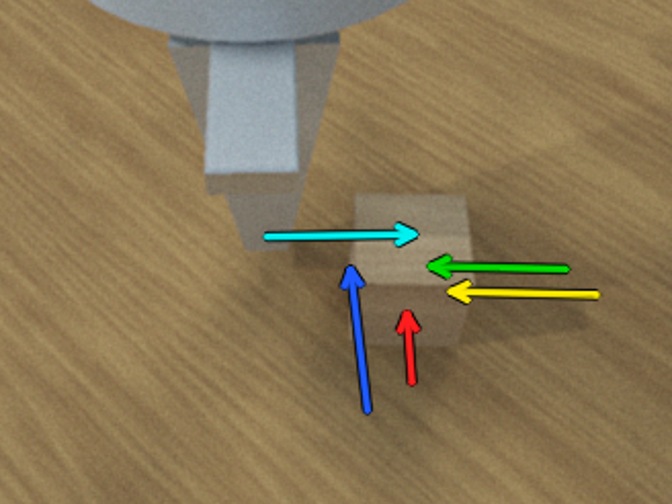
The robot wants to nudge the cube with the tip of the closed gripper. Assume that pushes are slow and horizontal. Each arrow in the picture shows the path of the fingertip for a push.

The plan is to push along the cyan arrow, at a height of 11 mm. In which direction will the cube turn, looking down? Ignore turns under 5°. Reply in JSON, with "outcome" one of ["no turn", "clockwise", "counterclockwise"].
{"outcome": "clockwise"}

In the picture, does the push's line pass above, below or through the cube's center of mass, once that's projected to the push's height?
Above it

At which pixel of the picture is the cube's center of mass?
(406, 270)

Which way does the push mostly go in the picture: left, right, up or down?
right

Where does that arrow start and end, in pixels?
From (266, 236) to (414, 234)
